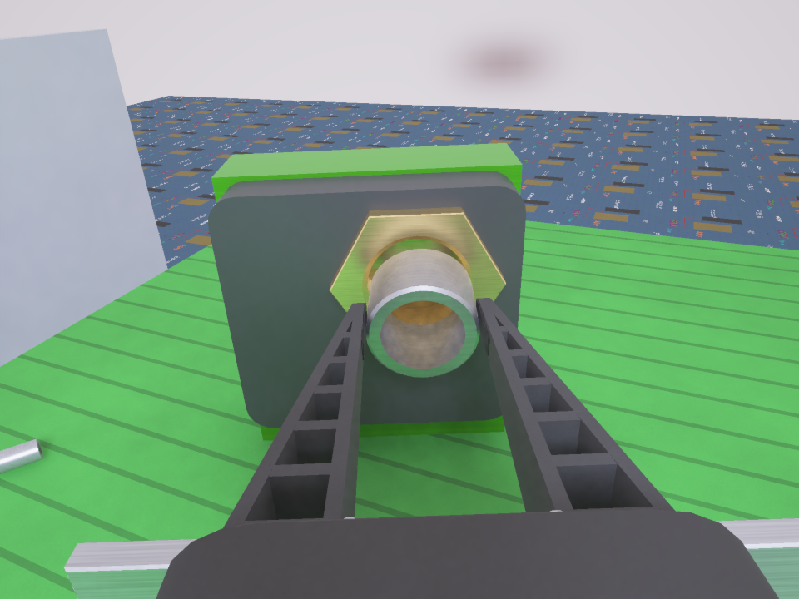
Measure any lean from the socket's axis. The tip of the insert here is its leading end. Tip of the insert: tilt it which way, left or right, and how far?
2° to the left

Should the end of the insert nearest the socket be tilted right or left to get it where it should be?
left

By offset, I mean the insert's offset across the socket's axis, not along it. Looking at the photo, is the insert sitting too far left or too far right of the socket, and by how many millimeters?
Too far right, 0.9 mm

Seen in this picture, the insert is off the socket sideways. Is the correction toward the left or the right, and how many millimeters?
Toward the left, 0.9 mm

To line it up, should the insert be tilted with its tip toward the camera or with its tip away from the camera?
Tilt it 4° with its tip away from the camera.

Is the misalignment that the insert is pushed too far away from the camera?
No

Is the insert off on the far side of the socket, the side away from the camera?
No

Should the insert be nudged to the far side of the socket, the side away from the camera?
Yes
